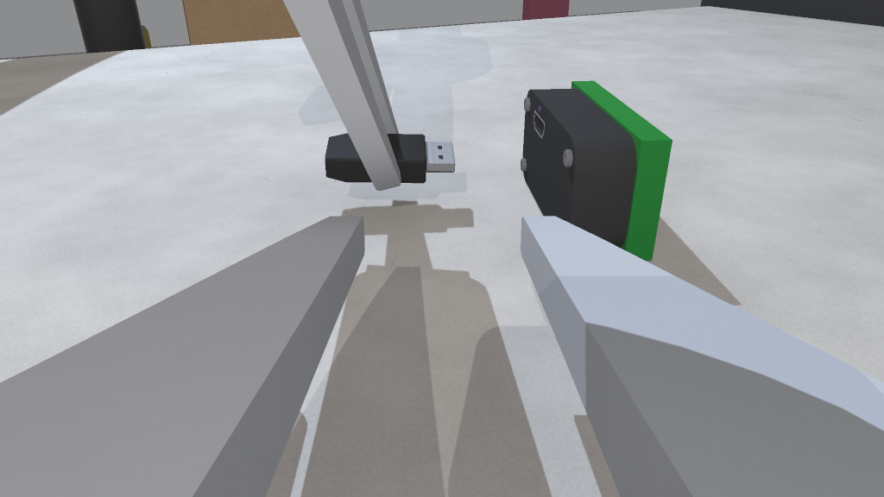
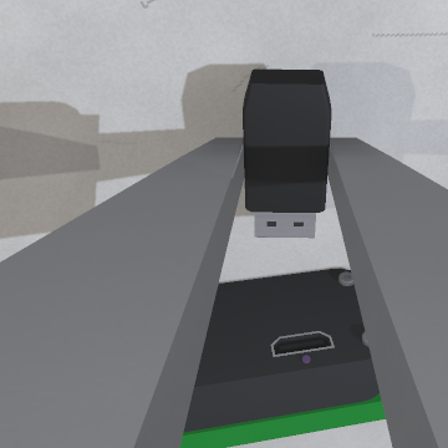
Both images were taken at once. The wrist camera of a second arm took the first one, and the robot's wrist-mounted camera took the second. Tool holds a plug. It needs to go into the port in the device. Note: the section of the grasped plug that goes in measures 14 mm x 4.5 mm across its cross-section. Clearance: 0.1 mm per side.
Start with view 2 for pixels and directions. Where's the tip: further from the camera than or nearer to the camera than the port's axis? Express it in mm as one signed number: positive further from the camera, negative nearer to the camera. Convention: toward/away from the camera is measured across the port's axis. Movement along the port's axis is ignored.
9.0
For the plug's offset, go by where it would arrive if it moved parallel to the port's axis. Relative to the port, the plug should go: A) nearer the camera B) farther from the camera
A
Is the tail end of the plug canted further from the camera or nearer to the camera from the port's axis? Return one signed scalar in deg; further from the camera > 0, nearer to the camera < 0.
-2
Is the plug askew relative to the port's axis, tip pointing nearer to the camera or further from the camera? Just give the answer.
Further
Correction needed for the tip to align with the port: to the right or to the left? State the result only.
Right
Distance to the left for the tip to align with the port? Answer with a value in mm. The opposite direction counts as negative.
-4.3
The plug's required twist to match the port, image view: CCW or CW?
CCW
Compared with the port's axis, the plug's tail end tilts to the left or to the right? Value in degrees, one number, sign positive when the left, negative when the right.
-1
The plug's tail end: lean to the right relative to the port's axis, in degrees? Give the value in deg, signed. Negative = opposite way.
1
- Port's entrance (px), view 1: [538, 125]
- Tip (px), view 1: [453, 158]
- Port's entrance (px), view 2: [301, 342]
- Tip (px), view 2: [284, 232]
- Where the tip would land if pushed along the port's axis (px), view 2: [284, 315]
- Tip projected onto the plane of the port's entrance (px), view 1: [538, 156]
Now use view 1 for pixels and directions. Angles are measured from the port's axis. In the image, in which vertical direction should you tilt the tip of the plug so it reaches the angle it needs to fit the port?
Up
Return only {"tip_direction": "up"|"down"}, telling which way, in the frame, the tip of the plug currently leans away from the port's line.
{"tip_direction": "down"}
